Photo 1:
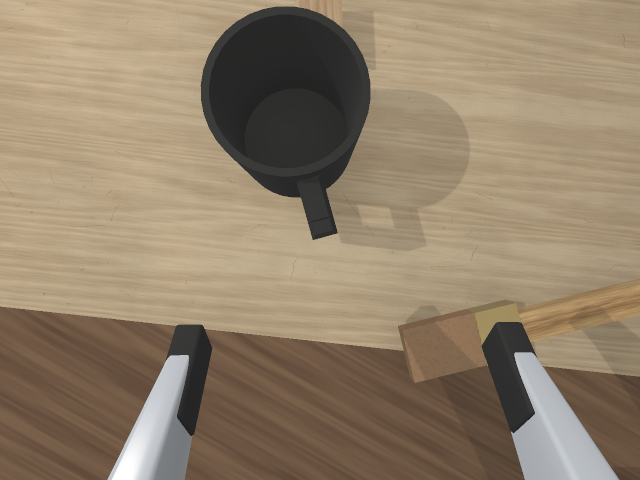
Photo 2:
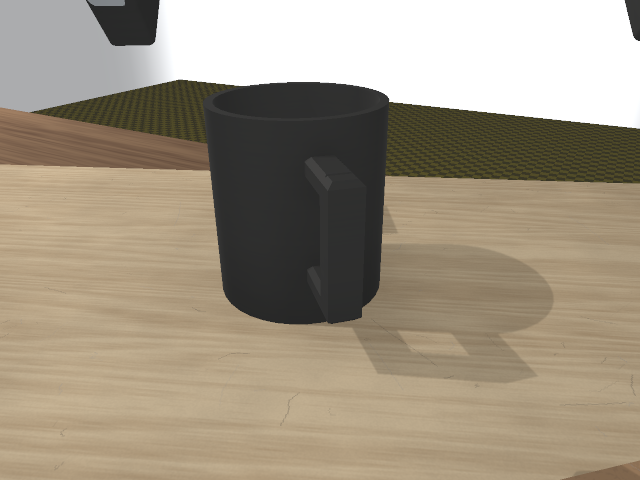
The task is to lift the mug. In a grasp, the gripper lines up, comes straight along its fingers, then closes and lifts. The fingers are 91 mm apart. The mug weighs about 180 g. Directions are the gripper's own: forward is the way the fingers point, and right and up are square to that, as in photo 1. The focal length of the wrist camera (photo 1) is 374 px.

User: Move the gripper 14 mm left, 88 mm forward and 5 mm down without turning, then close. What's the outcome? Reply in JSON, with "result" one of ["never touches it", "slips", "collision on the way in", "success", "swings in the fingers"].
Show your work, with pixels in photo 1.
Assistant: Open fingertips: (218, 184) and (399, 184)
Their height above the table: 51 mm
Way in: clear.
The fingers overlap it by 31 mm from their tips.
Width at the pads: 39 mm
Once gripped, the pads press on it head-on.
Weight: about 180 g
Center of mass: (296, 135)
The pads can hold that.
Answer: {"result": "success"}
